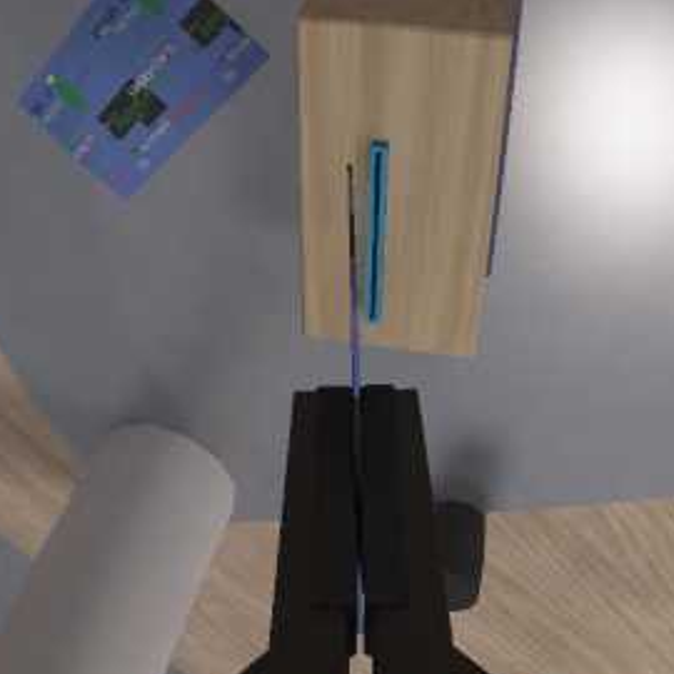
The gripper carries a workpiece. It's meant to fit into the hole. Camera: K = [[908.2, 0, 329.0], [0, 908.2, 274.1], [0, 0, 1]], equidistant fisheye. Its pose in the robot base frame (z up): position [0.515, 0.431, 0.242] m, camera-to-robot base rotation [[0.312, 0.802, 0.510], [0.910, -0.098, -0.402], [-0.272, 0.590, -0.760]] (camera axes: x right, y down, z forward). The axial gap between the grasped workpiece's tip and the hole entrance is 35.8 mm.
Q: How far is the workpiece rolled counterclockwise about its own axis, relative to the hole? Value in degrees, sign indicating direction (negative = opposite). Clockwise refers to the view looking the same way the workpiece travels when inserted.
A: 4
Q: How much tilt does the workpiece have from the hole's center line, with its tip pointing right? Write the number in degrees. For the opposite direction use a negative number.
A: -6
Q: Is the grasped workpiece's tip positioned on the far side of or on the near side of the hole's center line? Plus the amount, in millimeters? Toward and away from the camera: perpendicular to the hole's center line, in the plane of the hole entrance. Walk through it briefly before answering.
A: Tip at (352,282), hole at (375,241)
Gap along the axis ≈ 35.8 mm
Pushed straight in, it lands at (376,197)
Its miss has a component of 43.2 px to the near side
Scale that way ≈ 3.14 px/mm
Offset = 43.2 / 3.14 = 13.8 mm
So: 13.8 mm to the near side
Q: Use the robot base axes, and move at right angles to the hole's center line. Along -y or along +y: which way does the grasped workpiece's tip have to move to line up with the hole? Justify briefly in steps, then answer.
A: Move right ≈ 2.7 mm, along [0.50, 0.86, -0.08]
Move to the far side ≈ 13.7 mm, along [0.87, -0.50, 0.02]
y: 2.7 × 0.86 + 13.7 × -0.5 = -4.5 mm
So: -y
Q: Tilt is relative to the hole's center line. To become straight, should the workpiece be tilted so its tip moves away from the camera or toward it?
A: It should be tilted so its tip moves toward the camera.
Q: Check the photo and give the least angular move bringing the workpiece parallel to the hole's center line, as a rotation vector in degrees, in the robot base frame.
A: [16, 15, -1]
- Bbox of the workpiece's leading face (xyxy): [347, 170, 355, 385]
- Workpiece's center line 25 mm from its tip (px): (353,324)
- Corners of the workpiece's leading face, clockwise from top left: (347,171), (351,170), (355,385), (352,385)
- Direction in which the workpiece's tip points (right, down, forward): [0.01, -0.32, 0.95]
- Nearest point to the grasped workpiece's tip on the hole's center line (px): (350,329)
